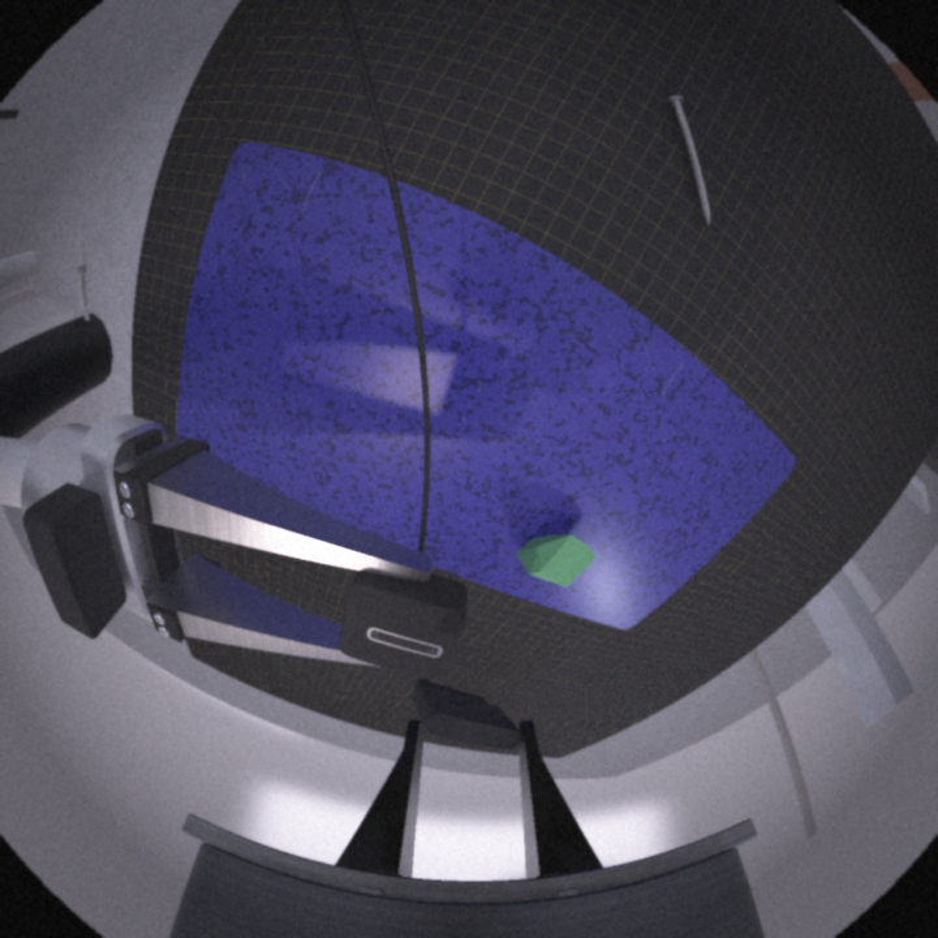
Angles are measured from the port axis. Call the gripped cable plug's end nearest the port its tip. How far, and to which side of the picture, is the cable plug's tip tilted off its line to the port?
14° to the left
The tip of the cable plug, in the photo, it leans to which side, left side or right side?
left
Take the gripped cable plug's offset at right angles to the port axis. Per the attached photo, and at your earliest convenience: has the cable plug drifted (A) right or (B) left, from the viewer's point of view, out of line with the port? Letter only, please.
A
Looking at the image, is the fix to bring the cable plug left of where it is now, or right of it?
The fix is to bring it left.
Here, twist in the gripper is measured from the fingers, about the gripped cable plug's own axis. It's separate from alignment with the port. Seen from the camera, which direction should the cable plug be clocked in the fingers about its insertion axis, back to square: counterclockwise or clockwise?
counterclockwise
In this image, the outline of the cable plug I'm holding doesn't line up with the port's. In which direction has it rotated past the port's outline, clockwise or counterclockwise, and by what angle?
Clockwise, 11°.
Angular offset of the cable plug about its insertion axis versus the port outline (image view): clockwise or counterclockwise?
clockwise
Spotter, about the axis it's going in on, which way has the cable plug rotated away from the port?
Clockwise
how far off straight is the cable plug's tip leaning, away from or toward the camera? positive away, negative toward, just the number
+31°
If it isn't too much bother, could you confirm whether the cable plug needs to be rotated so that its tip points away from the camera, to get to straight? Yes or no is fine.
No
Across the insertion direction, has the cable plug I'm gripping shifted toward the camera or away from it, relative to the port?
It has shifted away from the camera.
